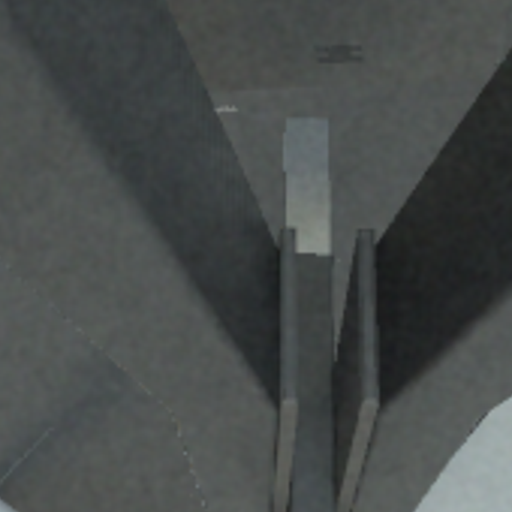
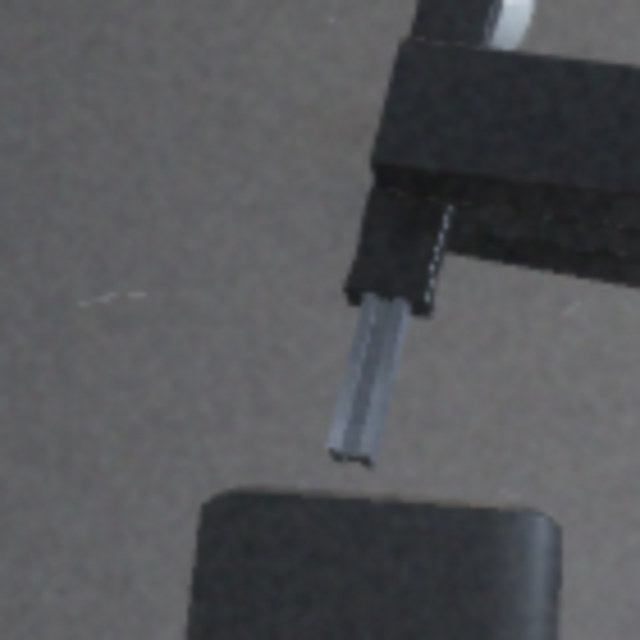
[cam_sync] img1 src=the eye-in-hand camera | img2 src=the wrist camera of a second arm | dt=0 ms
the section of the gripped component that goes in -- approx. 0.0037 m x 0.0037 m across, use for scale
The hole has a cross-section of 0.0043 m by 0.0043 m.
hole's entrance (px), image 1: [339, 54]
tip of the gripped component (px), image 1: [305, 127]
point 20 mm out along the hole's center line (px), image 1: [345, 258]
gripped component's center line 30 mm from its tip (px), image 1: [310, 442]
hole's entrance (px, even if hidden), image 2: [319, 539]
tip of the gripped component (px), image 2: [350, 458]
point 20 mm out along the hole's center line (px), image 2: [340, 309]
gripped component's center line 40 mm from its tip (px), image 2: [447, 52]
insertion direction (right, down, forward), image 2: [-0.05, 0.90, -0.43]
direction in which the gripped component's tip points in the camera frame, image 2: [-0.19, 0.88, -0.43]
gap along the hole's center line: 0.79 cm
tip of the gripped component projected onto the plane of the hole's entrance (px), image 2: [342, 550]
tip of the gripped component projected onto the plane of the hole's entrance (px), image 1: [303, 47]

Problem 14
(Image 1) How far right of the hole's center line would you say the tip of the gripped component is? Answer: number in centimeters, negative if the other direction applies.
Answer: -0.32

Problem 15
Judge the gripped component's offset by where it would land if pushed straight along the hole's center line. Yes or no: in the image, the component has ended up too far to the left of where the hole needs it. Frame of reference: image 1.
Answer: Yes

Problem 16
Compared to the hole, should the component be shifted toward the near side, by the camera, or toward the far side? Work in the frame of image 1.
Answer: Toward the far side, 1.7 mm.

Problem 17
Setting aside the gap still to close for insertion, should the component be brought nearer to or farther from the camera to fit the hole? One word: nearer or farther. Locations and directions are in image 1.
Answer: farther

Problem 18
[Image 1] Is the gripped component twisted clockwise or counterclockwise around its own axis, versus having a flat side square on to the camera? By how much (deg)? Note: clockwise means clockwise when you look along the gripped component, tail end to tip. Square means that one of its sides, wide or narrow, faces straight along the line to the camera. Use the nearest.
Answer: Can't tell exactly from this view: somewhere between 24 deg clockwise and 10 deg counterclockwise. I'd look again from closer, or from another side.

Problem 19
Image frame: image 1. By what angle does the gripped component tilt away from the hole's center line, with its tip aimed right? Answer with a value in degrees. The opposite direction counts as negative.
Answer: 0

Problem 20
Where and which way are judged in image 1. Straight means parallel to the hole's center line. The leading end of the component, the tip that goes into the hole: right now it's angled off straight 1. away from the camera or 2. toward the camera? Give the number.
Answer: 1

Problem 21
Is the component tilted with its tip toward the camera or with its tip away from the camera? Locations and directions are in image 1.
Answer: It's tilted 8° with its tip away from the camera.
